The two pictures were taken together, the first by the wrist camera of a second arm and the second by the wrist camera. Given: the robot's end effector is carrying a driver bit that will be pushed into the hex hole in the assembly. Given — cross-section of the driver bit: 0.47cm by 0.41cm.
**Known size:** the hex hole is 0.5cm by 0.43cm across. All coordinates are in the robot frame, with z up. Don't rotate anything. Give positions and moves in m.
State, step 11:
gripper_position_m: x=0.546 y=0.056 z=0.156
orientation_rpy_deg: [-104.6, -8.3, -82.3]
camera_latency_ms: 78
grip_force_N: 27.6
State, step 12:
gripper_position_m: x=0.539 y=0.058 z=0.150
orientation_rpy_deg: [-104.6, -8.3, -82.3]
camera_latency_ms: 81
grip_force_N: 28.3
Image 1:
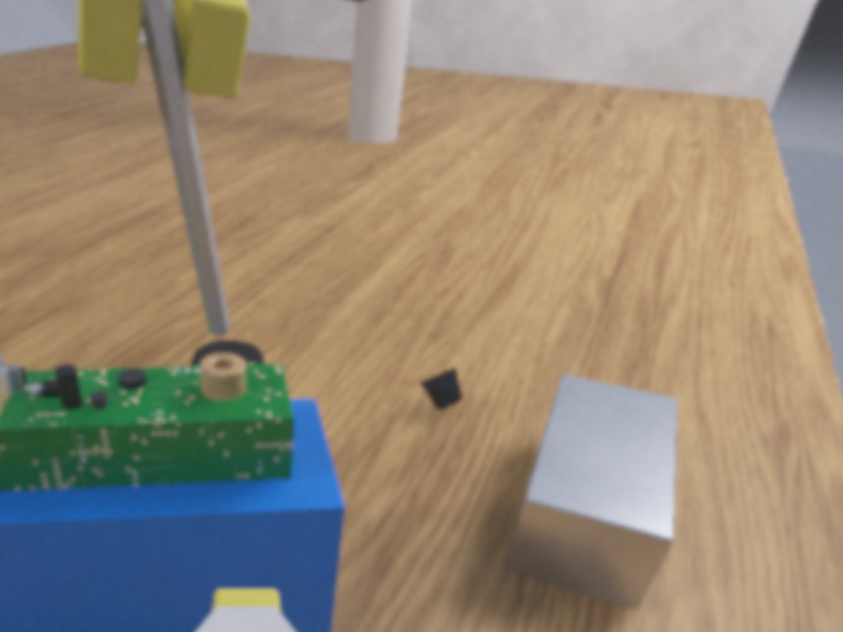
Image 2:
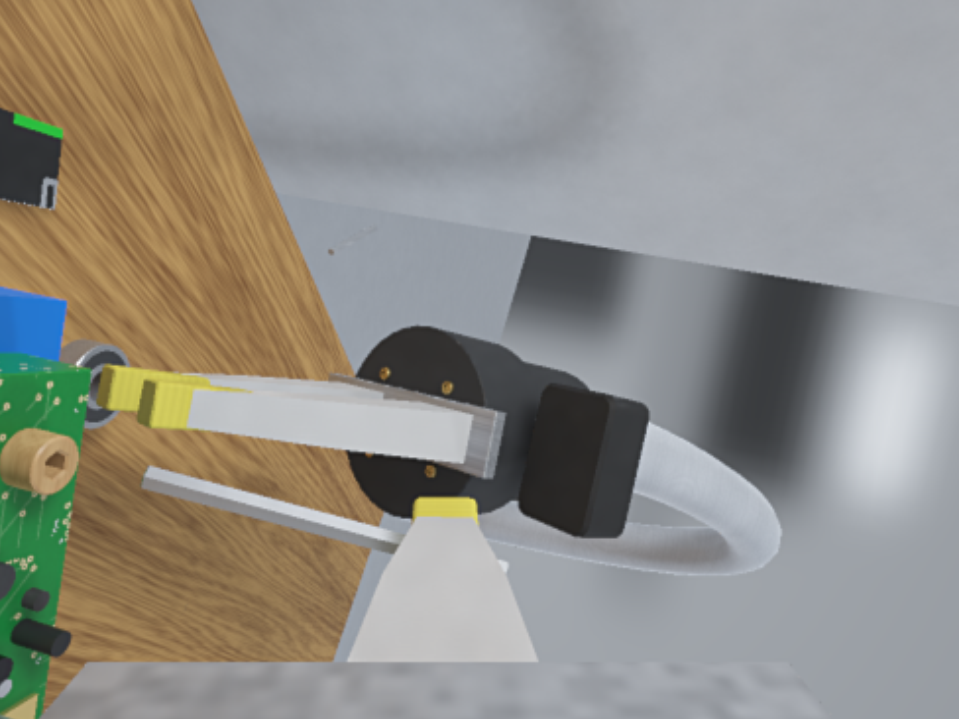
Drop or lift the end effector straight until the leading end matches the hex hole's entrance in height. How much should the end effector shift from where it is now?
x=0.000 y=0.000 z=-0.012
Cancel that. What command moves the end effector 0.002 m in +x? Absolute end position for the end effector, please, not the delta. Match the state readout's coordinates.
x=0.541 y=0.058 z=0.150
